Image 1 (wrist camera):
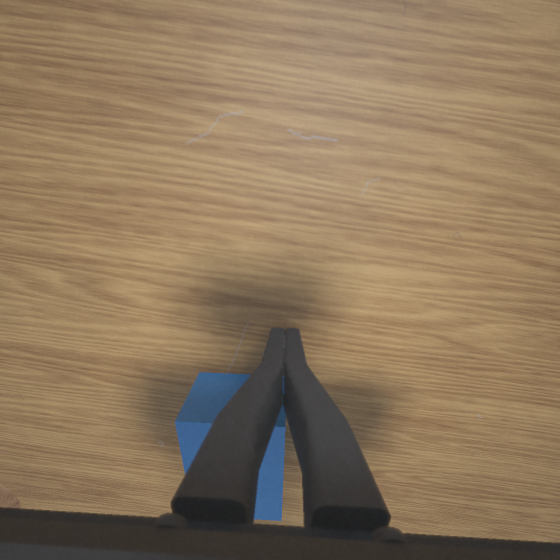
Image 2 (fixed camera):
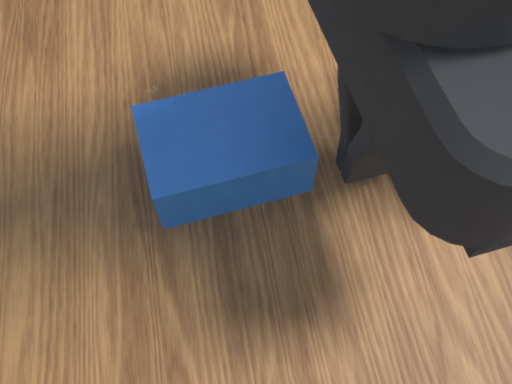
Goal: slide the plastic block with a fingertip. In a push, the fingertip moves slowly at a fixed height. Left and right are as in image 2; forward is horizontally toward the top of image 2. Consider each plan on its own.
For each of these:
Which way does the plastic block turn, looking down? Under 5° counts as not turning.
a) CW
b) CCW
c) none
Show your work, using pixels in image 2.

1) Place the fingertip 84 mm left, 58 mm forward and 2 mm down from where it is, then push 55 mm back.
Center of mass: [224, 149]
Path: [180, 67] to [172, 164]
Looking along the push, its line passes 23 mm right of the center of mass.
Pushing on the right turns it counterclockwise.
Answer: b

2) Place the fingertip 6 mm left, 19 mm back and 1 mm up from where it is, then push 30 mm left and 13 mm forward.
Center of mass: [224, 149]
Path: [353, 204] to [281, 177]
The line of the push goes through the center of mass.
The fingertip meets that side 50° from head-on, so it slides along it, and the force ends up right of the center of mass.
That turns it counterclockwise.
Answer: b

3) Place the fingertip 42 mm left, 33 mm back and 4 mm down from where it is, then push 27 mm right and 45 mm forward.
Center of mass: [224, 149]
Path: [267, 240] to [326, 148]
Looking along the push, its line passes 35 mm right of the center of mass.
Pushing on the right turns it counterclockwise.
Answer: b

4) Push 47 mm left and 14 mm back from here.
Center of mass: [224, 149]
Path: [363, 166] to [256, 193]
Looking along the push, its line passes 21 mm left of the center of mass.
Pushing on the left turns it clockwise.
Answer: a

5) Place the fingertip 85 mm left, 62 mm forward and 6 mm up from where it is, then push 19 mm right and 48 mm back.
Center of mass: [224, 149]
Path: [177, 48] to [213, 132]
Looking along the push, its line passes 1 mm right of the center of mass.
That leaves almost no lever to turn it.
Answer: c

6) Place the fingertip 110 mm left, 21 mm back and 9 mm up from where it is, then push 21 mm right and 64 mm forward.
Center of mass: [224, 149]
Path: [98, 200] to [163, 75]
Looking along the push, its line passes 39 mm left of the center of mass.
Pushing on the left turns it clockwise.
Answer: a
